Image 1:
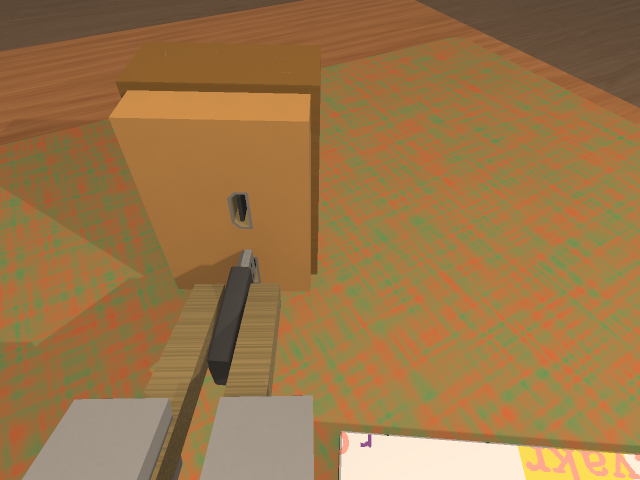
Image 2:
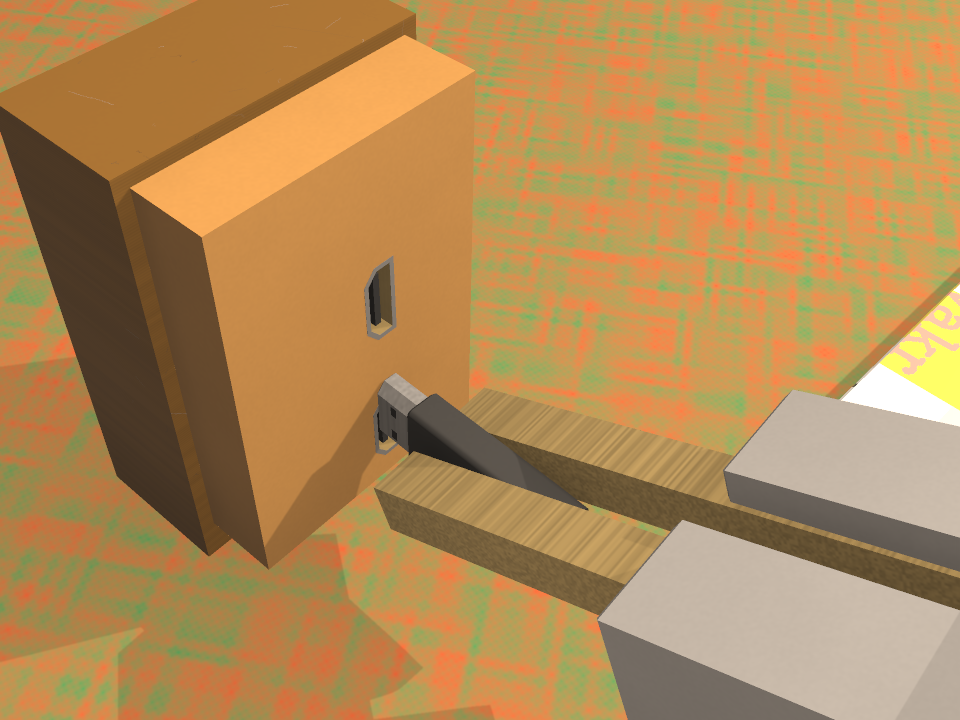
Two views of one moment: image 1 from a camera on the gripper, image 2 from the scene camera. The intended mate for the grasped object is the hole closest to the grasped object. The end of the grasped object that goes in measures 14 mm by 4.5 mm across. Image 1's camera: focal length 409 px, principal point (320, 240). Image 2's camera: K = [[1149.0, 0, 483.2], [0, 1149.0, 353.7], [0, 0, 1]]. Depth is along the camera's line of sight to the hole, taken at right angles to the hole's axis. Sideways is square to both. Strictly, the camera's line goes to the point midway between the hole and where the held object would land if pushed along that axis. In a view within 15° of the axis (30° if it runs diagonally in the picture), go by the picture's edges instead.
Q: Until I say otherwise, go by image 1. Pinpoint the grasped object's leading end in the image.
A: (248, 261)

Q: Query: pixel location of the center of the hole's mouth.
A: (250, 270)

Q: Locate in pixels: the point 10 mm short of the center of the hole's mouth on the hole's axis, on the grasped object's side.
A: (246, 291)

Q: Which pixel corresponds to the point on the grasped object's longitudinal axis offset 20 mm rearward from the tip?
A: (237, 306)

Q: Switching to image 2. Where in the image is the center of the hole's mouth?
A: (387, 424)

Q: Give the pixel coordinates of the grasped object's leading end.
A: (386, 404)

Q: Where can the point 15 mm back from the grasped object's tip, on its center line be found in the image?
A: (445, 450)

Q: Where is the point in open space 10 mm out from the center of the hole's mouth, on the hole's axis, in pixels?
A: (427, 452)

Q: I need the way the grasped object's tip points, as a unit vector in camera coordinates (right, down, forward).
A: [-0.72, -0.51, 0.47]

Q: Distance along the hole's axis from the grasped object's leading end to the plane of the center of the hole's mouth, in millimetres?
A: 0 mm

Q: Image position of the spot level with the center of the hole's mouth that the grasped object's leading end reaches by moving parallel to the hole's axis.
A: (385, 403)

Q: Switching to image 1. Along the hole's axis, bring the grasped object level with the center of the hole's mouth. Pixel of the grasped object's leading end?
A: (248, 260)

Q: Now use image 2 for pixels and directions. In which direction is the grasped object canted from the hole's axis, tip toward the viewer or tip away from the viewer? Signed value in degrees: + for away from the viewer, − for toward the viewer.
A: +1

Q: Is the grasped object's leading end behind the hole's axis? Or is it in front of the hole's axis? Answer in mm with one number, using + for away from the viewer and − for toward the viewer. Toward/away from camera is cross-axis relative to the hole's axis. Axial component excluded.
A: -5

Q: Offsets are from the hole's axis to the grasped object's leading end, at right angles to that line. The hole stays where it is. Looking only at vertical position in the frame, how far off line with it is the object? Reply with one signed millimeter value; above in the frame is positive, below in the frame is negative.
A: +3 mm

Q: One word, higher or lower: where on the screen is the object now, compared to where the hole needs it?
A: higher

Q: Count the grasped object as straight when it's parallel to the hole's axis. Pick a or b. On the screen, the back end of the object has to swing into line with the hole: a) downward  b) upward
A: b

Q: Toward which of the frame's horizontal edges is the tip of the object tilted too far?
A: Toward the top edge

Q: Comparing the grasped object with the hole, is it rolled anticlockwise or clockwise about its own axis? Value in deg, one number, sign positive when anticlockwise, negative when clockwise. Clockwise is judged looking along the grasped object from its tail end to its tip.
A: 0

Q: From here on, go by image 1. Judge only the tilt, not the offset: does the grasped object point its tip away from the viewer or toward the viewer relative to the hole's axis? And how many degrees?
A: toward, 1 deg
